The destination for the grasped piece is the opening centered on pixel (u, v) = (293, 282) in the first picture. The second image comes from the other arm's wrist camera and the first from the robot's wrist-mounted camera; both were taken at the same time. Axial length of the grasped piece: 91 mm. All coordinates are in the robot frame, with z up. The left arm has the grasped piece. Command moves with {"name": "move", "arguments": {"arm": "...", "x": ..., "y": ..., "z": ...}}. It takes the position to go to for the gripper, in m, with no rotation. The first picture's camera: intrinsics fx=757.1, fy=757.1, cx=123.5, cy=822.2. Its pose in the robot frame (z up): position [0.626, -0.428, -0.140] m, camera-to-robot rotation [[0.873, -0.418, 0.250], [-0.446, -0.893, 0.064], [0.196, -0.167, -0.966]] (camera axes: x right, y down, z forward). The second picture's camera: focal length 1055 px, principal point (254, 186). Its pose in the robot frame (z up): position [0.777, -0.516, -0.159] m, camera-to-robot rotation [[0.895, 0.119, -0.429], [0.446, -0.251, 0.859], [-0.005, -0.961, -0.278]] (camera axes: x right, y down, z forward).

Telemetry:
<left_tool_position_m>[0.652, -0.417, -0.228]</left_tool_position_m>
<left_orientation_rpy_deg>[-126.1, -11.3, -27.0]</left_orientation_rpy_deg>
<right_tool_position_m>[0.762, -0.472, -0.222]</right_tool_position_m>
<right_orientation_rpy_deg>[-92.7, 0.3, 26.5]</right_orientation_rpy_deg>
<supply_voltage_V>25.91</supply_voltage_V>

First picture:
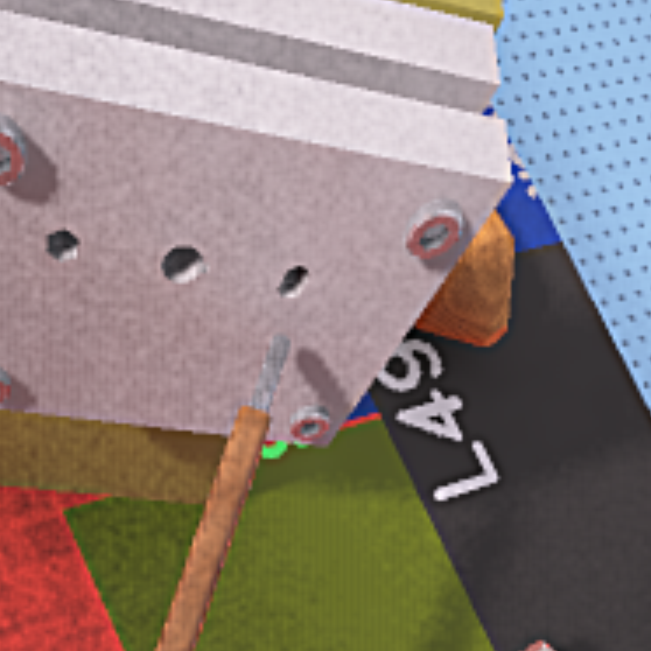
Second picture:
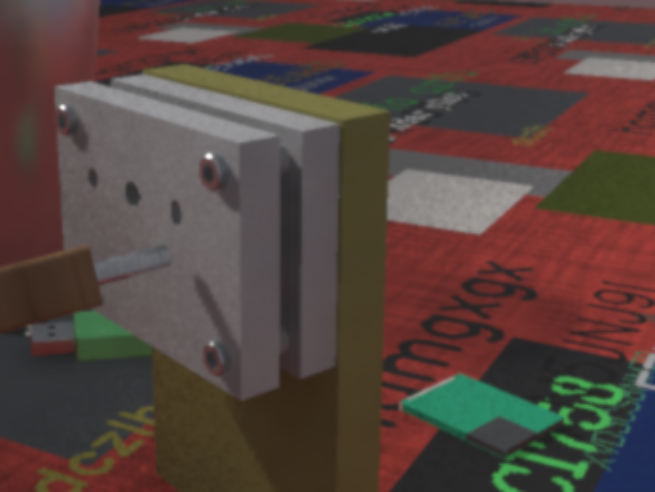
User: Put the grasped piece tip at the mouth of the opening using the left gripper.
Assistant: {"name": "move", "arguments": {"arm": "left", "x": 0.652, "y": -0.414, "z": -0.222}}
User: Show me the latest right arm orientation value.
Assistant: [-92.7, 0.3, 26.5]
